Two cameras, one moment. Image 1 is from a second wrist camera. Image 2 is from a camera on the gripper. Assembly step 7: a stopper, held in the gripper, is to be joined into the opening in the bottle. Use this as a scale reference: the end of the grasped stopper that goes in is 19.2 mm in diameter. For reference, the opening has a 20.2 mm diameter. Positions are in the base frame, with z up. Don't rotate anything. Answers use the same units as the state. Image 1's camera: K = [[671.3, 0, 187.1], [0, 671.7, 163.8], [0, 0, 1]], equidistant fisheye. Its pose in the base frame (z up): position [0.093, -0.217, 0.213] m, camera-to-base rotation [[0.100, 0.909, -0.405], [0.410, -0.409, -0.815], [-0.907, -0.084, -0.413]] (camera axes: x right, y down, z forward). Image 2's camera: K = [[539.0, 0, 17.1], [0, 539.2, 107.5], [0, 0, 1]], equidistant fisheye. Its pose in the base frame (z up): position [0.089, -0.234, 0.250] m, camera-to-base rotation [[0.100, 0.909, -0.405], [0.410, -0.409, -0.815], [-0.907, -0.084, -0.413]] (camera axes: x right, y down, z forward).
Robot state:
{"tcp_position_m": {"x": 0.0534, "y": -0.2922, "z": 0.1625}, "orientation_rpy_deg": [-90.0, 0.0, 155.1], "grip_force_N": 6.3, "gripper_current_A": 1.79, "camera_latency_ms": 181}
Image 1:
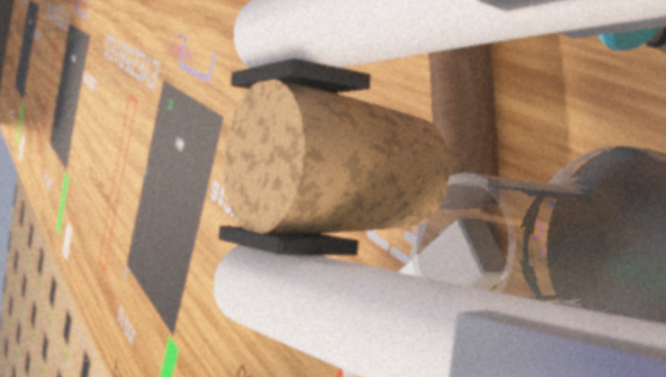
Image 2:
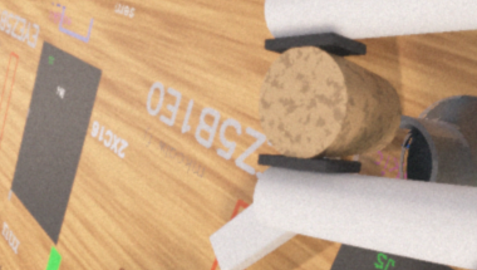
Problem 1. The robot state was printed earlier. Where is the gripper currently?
{"x": 0.0534, "y": -0.2922, "z": 0.1625}
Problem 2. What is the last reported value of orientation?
[-90.0, 0.0, 155.1]
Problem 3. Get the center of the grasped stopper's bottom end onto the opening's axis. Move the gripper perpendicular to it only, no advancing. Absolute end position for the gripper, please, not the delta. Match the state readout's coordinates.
{"x": 0.0643, "y": -0.2943, "z": 0.1625}
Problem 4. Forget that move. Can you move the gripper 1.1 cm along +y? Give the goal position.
{"x": 0.0534, "y": -0.2812, "z": 0.1625}
